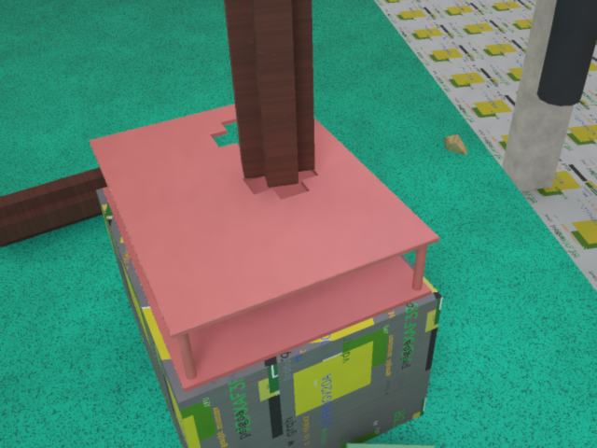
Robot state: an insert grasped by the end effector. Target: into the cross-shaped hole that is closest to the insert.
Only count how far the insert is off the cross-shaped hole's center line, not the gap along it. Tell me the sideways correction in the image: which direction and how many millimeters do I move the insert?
Right, 1.2 mm
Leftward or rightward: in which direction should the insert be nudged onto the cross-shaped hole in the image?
Rightward
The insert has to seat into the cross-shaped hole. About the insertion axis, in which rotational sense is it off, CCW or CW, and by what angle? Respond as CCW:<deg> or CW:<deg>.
CW:15
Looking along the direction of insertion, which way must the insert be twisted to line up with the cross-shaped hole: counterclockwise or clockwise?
counterclockwise
